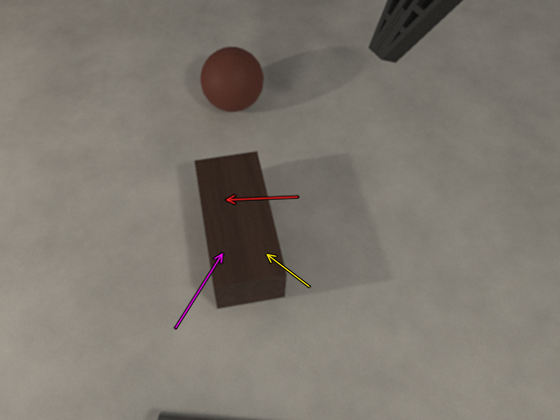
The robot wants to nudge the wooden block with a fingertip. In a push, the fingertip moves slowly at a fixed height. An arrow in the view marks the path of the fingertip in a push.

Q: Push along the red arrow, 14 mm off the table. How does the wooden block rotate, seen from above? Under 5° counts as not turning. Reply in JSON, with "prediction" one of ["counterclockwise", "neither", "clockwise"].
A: {"prediction": "counterclockwise"}
